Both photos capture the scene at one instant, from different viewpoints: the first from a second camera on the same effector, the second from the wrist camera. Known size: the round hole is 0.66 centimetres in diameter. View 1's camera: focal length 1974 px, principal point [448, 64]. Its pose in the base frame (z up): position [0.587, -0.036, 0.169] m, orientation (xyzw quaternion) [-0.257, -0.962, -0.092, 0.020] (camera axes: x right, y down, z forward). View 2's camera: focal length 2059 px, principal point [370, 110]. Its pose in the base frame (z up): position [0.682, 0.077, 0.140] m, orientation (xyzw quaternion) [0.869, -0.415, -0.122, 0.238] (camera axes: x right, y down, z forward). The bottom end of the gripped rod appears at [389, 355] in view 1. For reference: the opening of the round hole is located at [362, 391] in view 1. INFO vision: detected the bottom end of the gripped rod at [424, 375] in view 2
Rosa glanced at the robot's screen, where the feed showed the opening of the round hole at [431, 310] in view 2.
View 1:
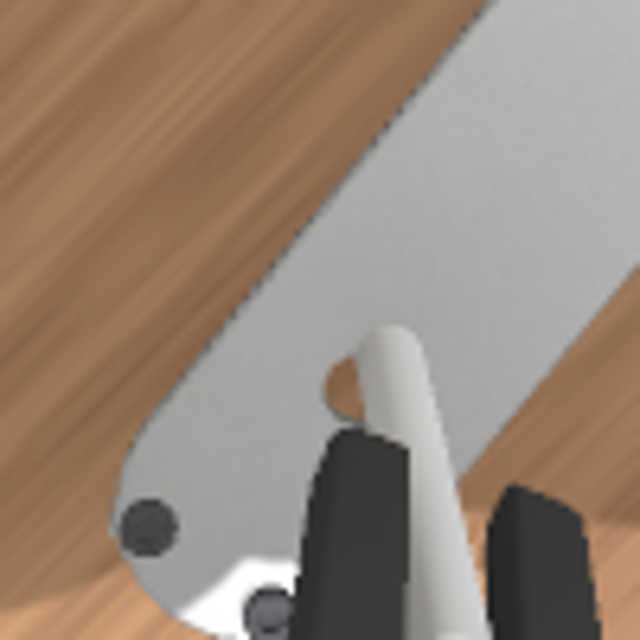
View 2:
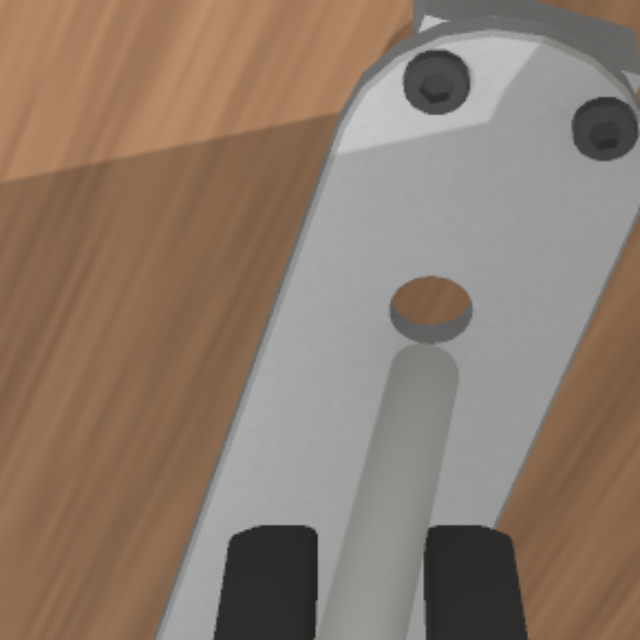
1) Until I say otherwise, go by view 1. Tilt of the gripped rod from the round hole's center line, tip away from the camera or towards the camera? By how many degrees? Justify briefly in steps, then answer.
If it were straight, the gripped rod would be seen about 18° from end-on
It's seen about 31° from end-on
Its tail end leans 31 - 18 = 13° away from the camera, so its tip points towards the camera
Answer: 13° towards
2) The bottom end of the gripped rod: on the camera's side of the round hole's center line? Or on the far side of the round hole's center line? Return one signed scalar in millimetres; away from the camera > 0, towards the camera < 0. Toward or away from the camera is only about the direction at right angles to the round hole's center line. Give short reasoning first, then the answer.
View 1: tip at [389, 355], round hole at [362, 391]
View 2: tip at [424, 375], round hole at [431, 310]
Let g be the gap along the axis, d the offset away from view 1's camera, and s the offset to the right in view 1
s ≈ 2.6 mm
In view 1 it looks -2.6 mm out along the axis: 0.33 g + 0.94 d - 0.02 s = -2.6
In view 2 it looks 5.0 mm out along the axis: 0.6 g - 0.71 d + 0.38 s = 5.0
Solving: g = 2.5 mm, d = -3.6 mm
Answer: -3.6
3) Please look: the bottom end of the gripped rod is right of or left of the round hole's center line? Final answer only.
Right
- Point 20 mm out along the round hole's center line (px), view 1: [374, 480]
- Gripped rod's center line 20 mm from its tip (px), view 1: [417, 493]
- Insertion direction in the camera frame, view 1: [-0.09, -0.17, 0.98]
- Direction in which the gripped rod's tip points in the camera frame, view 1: [-0.13, -0.37, 0.92]
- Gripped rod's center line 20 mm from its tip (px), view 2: [391, 510]
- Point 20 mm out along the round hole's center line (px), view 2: [434, 481]
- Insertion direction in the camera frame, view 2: [0.01, -0.52, 0.86]
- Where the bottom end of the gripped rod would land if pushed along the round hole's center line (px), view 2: [423, 354]
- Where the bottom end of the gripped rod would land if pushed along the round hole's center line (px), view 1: [387, 345]
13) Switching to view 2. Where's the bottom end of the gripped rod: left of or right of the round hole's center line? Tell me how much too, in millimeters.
0.6 mm left
